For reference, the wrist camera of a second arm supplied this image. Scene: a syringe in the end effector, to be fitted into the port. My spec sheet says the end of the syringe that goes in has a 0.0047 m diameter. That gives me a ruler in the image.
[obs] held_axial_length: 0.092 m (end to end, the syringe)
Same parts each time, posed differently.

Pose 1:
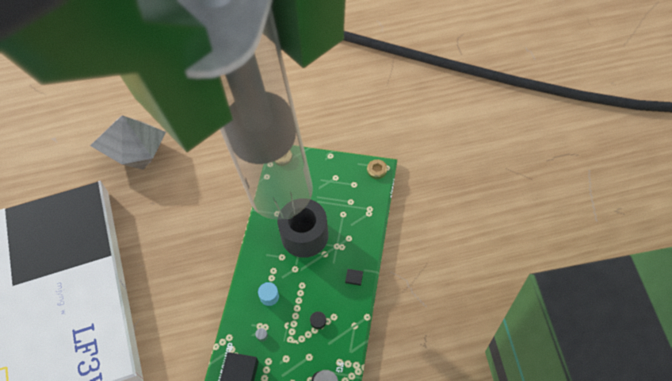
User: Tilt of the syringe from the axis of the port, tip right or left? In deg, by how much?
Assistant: Right, 3°
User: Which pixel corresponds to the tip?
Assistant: [287, 212]

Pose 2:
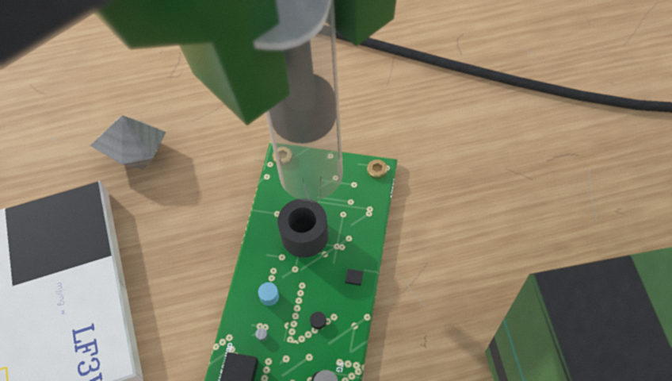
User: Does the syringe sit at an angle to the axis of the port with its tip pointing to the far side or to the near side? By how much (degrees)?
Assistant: 0°
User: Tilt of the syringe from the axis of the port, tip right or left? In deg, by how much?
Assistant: 0°
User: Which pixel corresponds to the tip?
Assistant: [314, 196]

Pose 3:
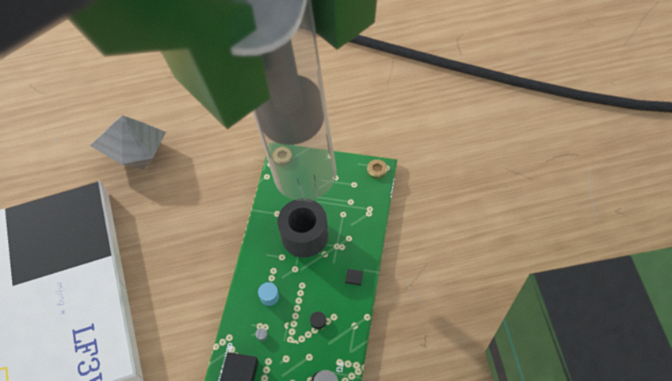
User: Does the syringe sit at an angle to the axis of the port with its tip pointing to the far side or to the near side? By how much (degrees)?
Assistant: 0°
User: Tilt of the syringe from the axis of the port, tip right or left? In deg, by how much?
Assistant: Right, 3°
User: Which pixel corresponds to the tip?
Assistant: [310, 195]

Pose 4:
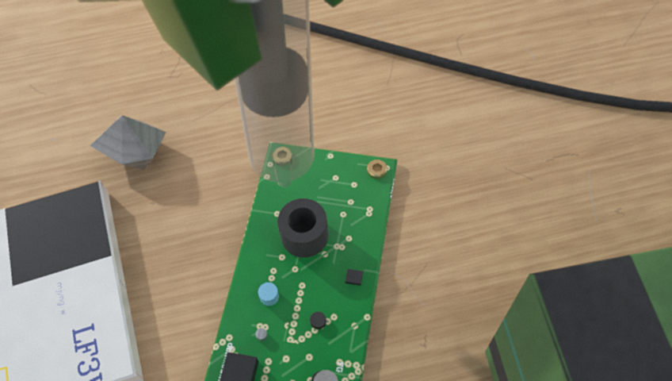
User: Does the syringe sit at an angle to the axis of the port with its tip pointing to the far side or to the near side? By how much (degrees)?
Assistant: Near side, 1°
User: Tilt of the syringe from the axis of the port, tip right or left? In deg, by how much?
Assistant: Left, 3°
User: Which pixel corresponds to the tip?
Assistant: [284, 181]

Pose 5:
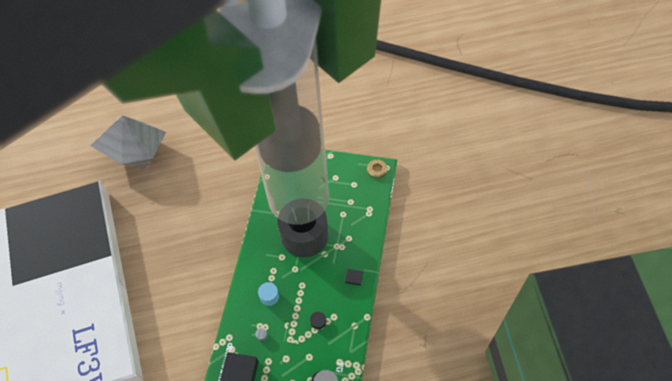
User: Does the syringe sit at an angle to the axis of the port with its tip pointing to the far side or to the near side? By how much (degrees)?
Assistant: 0°
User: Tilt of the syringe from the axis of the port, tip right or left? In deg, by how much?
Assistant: 0°
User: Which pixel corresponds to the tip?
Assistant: [302, 218]
